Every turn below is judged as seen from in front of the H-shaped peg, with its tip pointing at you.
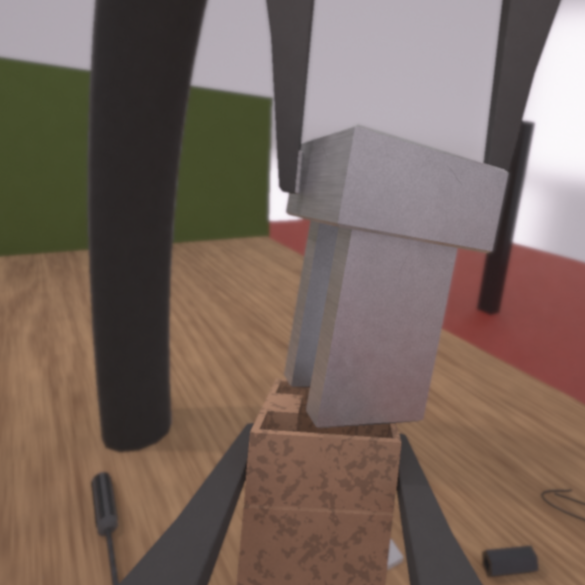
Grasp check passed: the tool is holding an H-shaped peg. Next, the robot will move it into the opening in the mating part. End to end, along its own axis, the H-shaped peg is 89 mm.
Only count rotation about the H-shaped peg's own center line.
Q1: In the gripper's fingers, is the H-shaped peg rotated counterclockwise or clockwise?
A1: clockwise
